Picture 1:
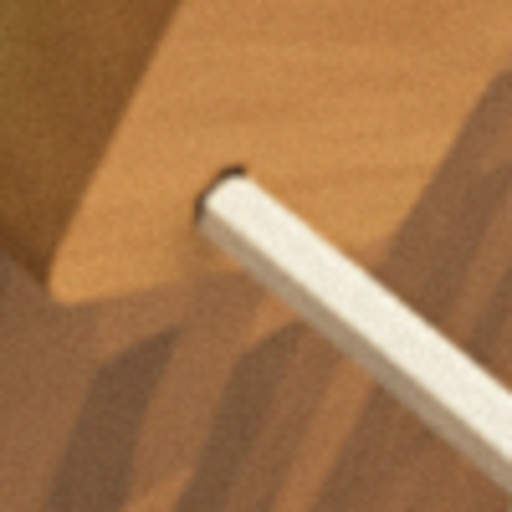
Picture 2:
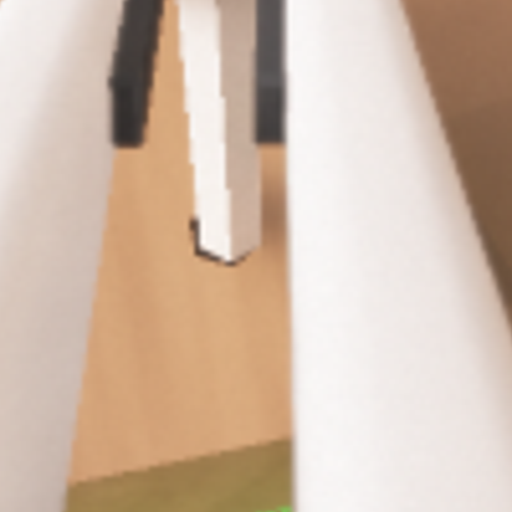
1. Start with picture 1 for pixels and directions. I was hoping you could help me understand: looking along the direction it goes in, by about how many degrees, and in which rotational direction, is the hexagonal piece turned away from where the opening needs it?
11.4° clockwise

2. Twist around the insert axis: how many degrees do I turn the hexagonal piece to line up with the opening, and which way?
11.4°, counterclockwise

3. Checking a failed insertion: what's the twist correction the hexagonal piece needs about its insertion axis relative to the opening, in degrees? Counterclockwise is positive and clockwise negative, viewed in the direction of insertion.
11.4°
